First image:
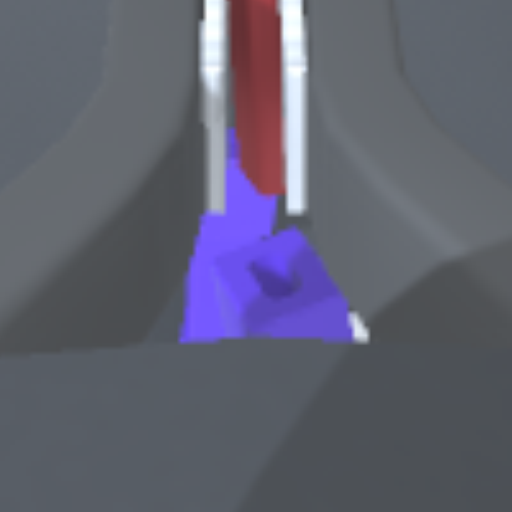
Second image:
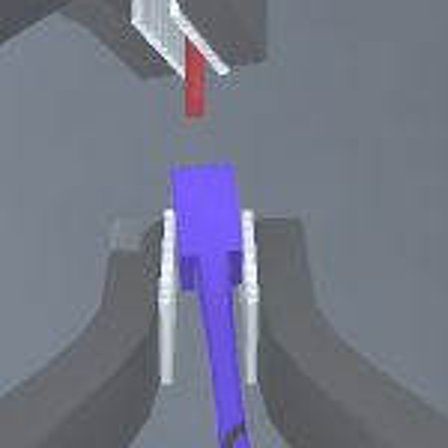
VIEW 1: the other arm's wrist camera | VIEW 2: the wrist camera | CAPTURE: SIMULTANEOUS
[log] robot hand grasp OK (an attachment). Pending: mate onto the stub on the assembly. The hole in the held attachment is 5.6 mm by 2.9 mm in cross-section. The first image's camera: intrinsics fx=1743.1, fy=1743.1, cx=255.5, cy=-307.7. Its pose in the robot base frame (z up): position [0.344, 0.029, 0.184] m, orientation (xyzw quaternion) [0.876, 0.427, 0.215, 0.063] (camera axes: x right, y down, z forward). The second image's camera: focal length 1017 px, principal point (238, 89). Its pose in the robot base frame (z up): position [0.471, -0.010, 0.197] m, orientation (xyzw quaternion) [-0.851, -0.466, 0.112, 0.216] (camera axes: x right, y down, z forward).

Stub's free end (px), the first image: (264, 175)
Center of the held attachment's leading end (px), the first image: (275, 275)
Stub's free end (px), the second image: (194, 108)
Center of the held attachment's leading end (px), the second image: (201, 184)
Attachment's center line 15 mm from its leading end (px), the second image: (215, 302)
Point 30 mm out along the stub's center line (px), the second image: (192, 349)
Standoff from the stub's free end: 10 mm
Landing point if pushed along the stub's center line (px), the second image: (201, 115)
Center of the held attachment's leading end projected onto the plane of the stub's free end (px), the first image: (267, 159)
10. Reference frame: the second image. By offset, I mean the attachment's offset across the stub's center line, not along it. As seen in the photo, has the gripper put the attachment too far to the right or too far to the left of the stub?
It has put it too far to the right.
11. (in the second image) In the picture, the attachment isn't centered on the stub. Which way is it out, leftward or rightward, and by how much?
Rightward, 1 mm
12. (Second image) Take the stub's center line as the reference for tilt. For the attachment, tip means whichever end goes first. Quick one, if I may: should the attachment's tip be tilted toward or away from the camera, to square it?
Toward
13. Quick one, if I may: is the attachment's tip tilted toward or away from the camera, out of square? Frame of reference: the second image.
Away
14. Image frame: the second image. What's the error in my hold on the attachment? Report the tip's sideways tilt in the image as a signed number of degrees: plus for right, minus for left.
-6°
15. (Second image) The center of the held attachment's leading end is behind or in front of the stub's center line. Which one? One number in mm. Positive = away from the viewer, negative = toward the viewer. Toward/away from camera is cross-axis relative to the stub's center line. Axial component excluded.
2
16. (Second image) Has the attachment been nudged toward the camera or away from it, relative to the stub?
Away from it
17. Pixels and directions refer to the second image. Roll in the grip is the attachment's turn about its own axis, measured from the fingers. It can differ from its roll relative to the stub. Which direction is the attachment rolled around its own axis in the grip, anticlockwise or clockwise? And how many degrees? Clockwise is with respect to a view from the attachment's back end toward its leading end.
0 degrees
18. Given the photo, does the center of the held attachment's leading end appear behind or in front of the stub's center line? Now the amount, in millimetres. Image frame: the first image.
Behind, 2 mm
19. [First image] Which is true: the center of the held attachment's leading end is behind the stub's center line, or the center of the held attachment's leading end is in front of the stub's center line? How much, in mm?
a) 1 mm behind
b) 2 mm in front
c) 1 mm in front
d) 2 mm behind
d
